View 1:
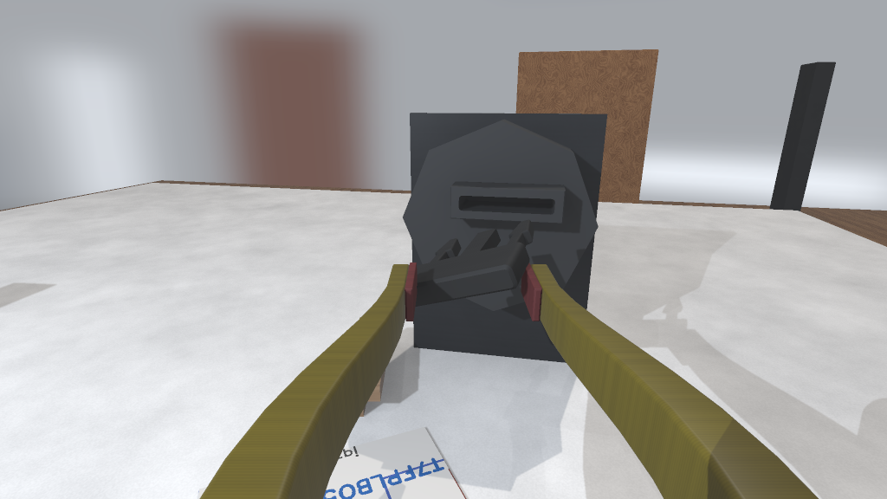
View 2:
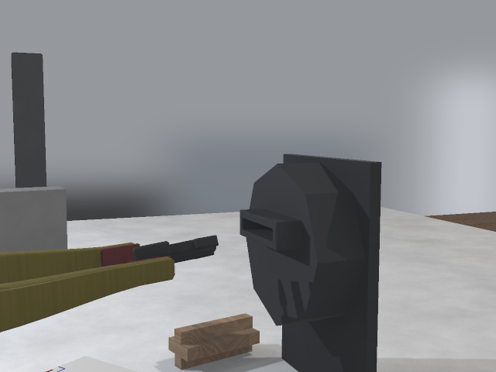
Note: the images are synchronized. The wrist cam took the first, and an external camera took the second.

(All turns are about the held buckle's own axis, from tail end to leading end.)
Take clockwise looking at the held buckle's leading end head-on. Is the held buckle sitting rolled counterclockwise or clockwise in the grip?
Clockwise
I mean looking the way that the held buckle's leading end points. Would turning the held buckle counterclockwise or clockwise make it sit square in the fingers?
Clockwise
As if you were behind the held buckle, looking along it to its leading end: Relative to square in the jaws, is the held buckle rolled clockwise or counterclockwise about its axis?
Counterclockwise
